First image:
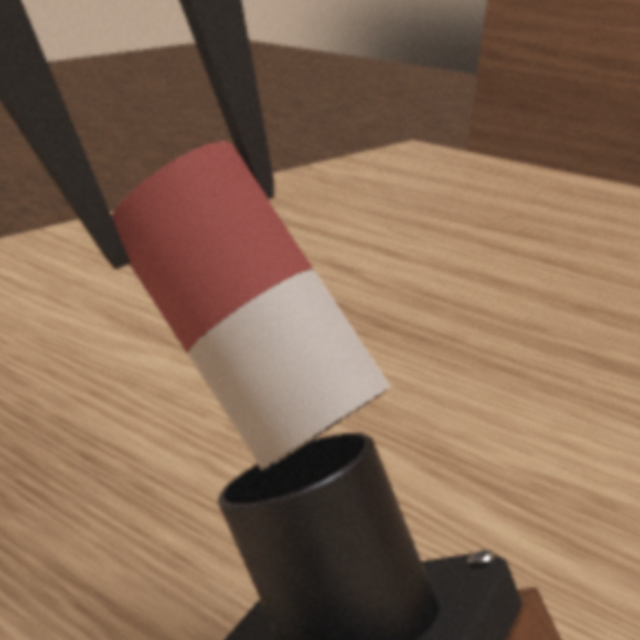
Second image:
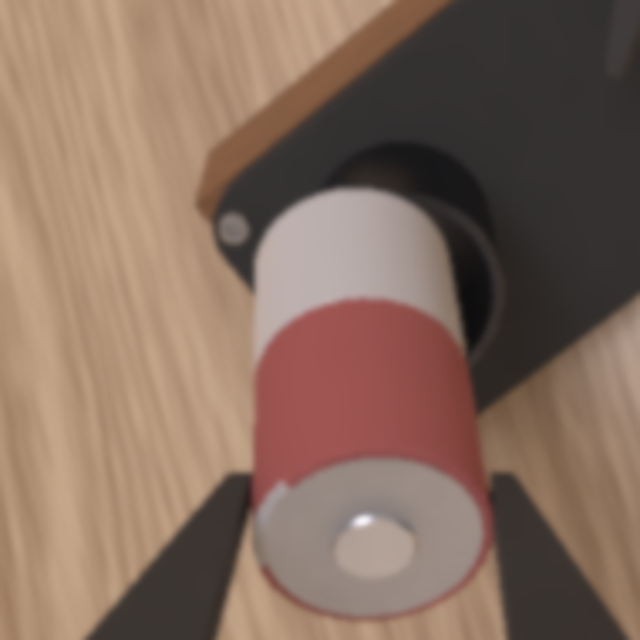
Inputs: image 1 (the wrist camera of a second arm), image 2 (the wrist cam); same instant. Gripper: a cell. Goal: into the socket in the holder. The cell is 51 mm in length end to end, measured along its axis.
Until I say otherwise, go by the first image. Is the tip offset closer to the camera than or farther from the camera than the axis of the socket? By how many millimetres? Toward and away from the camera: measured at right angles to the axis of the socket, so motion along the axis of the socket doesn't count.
3.1 mm closer

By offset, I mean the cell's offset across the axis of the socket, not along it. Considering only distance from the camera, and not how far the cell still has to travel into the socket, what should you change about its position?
Move it farther from the camera

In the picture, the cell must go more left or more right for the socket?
More left

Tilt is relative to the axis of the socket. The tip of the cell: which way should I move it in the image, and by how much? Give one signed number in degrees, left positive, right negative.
11°

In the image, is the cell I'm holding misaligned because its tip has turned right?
Yes

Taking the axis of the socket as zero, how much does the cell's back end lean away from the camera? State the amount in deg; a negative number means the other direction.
15

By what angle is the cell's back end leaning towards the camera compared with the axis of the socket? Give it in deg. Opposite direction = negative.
-15
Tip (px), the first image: [326, 430]
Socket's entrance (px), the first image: [293, 468]
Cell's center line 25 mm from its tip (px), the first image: [247, 308]
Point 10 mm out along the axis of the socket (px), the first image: [272, 417]
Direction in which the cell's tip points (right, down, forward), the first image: [0.54, 0.84, -0.05]
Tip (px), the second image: [352, 268]
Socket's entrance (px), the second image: [399, 295]
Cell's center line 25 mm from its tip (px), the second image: [361, 388]
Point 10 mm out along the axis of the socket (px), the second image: [398, 319]
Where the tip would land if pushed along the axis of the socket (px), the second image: [353, 258]
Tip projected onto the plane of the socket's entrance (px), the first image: [337, 455]

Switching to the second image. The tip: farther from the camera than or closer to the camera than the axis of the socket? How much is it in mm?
4.8 mm closer

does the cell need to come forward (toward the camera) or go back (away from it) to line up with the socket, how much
back, 4.8 mm
